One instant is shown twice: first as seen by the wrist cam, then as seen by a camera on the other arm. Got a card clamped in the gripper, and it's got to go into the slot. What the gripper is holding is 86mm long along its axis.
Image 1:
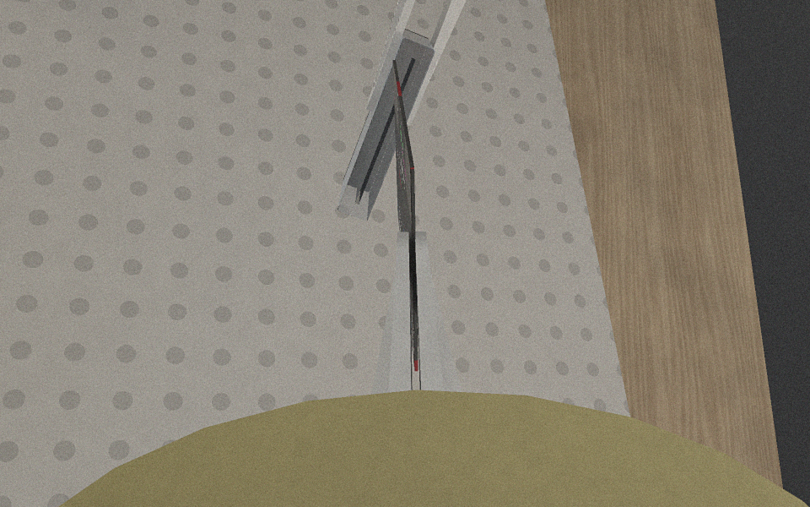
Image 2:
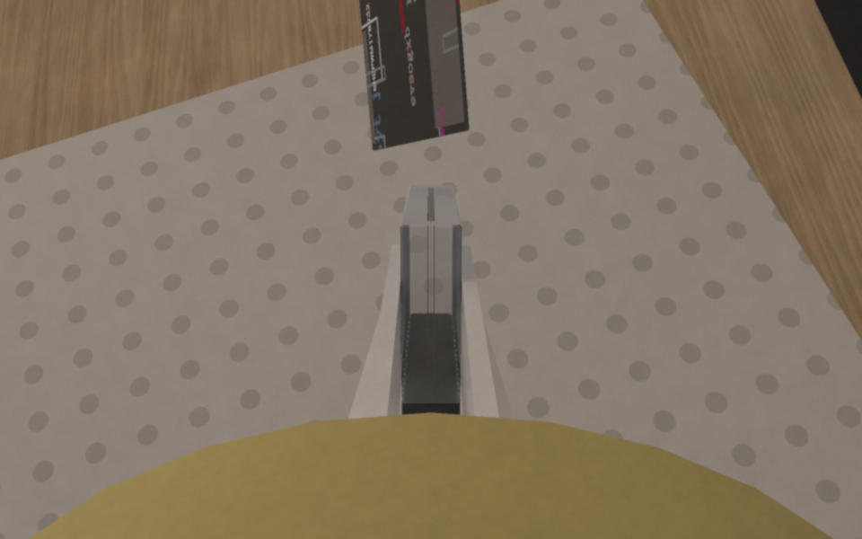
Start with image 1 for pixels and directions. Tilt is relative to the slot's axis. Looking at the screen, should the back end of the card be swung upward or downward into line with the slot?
upward

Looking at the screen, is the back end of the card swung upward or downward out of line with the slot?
downward

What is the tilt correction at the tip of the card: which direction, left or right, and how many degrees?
Right, 2°

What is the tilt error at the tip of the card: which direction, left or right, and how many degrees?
Left, 2°

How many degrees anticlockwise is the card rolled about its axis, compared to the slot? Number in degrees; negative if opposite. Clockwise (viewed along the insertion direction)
23

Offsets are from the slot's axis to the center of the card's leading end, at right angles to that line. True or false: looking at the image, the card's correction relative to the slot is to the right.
False

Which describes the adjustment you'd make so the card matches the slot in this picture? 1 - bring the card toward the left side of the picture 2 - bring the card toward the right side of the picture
1
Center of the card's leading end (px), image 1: (396, 141)
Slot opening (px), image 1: (384, 133)
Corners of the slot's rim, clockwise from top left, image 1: (410, 60), (414, 62), (359, 202), (355, 200)
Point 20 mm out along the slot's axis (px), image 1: (384, 147)
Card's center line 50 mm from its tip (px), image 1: (405, 208)
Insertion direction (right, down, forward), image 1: [-0.02, -0.37, 0.93]
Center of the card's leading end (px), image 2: (414, 142)
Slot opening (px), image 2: (430, 201)
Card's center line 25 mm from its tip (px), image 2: (404, 25)
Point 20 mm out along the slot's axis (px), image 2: (430, 111)
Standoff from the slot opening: 13.4 mm
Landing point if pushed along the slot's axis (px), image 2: (414, 202)
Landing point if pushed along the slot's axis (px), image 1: (396, 132)

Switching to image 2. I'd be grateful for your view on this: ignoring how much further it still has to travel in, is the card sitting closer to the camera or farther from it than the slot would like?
closer

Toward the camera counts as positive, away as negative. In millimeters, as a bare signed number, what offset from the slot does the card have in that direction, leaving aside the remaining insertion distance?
1.8
